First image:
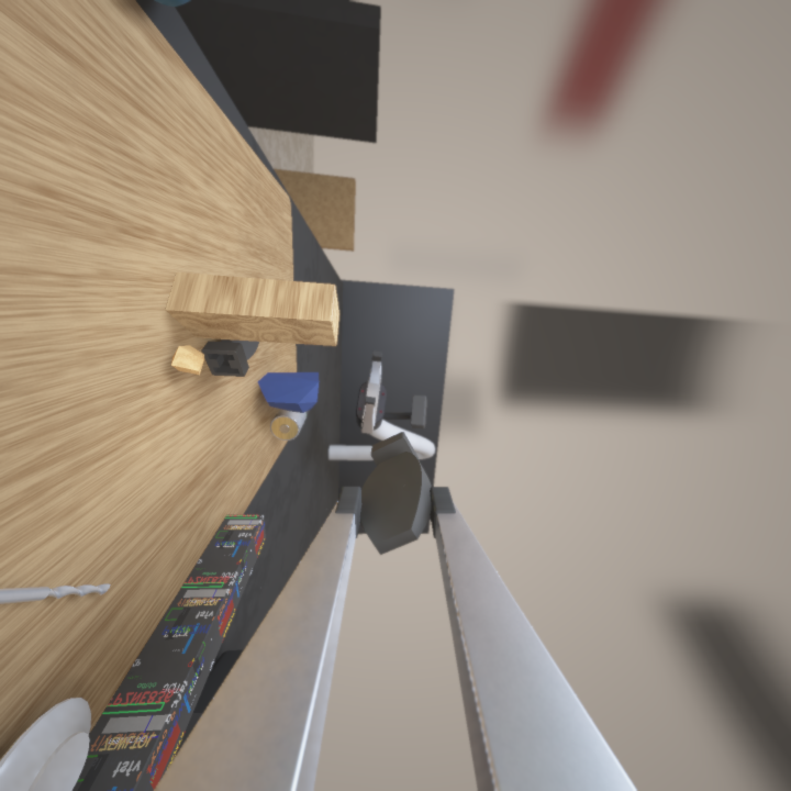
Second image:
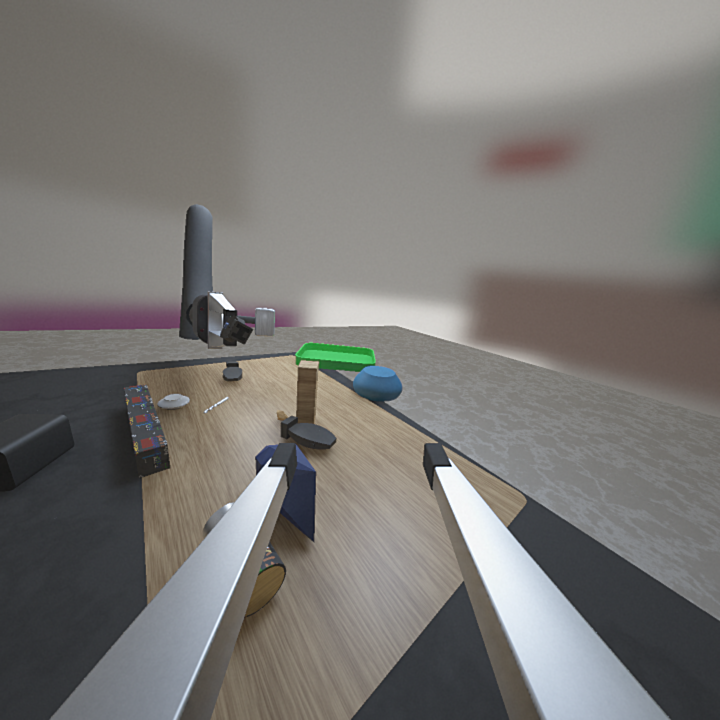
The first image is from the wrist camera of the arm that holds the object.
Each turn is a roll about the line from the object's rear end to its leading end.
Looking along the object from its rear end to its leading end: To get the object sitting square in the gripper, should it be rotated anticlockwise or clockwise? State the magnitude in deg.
clockwise, 27°

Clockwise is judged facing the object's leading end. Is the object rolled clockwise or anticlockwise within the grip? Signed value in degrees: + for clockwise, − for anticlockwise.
27

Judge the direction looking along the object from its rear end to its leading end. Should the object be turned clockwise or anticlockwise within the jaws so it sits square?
clockwise

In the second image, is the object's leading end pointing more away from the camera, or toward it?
toward

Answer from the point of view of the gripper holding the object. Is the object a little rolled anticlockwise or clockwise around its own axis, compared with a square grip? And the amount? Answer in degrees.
anticlockwise, 27°
